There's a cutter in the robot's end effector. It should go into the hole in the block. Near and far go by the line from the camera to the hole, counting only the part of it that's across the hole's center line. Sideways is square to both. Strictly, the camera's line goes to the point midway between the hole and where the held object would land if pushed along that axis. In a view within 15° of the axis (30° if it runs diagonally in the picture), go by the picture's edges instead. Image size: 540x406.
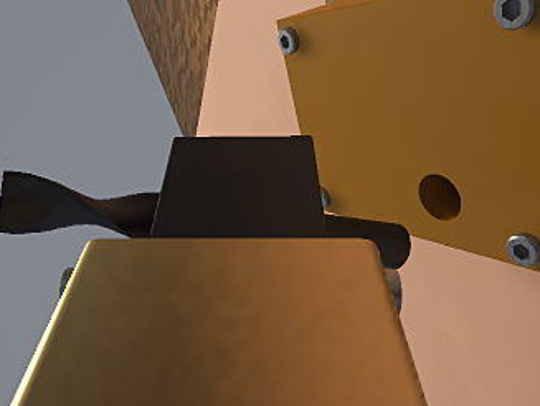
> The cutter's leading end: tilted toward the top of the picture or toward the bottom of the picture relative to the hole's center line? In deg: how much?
29 deg down
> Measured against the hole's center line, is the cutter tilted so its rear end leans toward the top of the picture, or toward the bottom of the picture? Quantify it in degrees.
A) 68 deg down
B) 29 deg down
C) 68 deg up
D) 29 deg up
D
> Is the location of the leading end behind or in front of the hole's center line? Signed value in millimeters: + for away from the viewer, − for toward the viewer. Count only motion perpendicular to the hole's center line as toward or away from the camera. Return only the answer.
-2.7
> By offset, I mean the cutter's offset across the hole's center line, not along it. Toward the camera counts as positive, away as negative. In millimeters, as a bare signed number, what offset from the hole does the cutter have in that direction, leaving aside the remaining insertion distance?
2.7
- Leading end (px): [397, 247]
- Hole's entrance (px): [439, 197]
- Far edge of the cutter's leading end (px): [385, 252]
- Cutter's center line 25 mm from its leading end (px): [292, 234]
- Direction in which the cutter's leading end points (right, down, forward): [0.92, 0.10, 0.39]
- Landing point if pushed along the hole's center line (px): [458, 210]
